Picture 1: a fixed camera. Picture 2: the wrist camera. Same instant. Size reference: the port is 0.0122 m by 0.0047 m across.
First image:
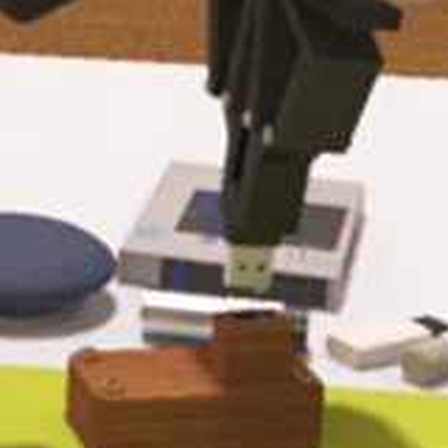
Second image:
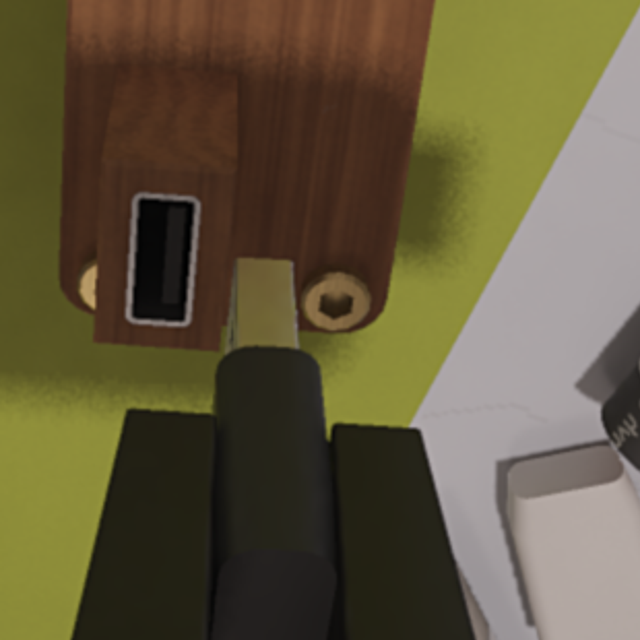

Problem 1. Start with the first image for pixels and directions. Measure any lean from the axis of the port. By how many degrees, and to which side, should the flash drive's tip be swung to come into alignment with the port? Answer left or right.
3.3 degrees, right
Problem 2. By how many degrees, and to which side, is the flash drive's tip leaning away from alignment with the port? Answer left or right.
3.3 degrees, left
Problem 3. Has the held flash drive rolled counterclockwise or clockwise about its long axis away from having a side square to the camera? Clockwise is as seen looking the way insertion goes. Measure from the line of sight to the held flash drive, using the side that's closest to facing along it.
counterclockwise
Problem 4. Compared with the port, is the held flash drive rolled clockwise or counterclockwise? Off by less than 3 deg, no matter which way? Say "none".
none
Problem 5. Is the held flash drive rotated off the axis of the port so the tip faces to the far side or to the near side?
near side
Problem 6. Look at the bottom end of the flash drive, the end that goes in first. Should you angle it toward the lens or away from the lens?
away
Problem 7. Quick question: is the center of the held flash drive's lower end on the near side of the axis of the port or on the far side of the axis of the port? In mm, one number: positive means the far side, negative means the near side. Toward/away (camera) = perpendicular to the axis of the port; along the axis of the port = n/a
7.6
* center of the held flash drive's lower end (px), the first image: (246, 284)
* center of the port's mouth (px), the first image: (252, 315)
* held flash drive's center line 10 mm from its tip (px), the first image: (250, 250)
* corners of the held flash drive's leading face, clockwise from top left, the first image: (222, 281), (263, 282), (269, 288), (228, 286)
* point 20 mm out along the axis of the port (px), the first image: (257, 246)
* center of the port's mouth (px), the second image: (162, 261)
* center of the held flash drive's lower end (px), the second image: (256, 316)
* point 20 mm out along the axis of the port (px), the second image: (147, 422)
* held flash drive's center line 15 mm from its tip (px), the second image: (262, 457)
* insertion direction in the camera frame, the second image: [0.01, -0.44, 0.90]
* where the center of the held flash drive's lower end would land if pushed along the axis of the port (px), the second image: (255, 273)
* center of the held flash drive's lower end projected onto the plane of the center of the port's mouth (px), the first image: (244, 304)
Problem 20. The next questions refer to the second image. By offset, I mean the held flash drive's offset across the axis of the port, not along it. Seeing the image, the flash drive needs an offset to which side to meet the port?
The left
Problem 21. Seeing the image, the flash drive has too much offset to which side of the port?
The right
